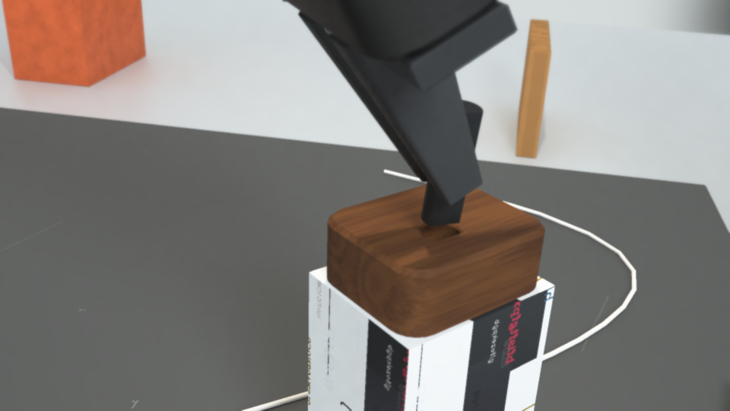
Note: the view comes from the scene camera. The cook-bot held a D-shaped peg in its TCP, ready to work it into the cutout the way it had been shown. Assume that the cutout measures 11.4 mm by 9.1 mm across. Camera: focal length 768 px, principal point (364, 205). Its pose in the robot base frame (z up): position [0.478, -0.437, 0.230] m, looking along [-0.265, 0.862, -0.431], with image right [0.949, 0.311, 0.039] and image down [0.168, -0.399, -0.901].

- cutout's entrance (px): (440, 231)
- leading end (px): (440, 218)
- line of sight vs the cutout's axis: 62.9 degrees
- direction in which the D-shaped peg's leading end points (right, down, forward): [-0.12, 0.85, 0.52]
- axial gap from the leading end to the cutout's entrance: 4.2 mm
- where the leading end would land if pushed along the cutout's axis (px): (439, 232)
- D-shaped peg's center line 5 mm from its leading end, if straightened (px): (441, 202)

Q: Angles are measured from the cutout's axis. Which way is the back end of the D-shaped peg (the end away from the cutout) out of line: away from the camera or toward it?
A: Toward it

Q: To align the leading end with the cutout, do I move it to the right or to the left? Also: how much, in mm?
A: 0.4 mm right

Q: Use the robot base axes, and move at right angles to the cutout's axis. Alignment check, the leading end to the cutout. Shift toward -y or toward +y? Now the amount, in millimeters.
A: 0.7 mm +y

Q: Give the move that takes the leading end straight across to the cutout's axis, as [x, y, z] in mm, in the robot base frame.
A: [0.3, 0.7, 0.0]

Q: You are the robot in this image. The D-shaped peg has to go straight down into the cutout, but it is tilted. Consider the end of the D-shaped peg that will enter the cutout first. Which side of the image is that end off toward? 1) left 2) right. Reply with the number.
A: 1

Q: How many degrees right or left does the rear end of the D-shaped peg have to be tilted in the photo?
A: 5.1° left.

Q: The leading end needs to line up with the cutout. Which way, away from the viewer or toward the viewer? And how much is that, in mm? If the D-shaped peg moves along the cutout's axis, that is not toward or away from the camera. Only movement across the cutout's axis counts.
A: 0.6 mm away

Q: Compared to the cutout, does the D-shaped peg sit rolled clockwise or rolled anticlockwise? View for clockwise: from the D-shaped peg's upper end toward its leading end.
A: clockwise

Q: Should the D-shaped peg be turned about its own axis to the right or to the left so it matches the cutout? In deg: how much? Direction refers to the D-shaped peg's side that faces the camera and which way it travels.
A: 15.9 degrees right
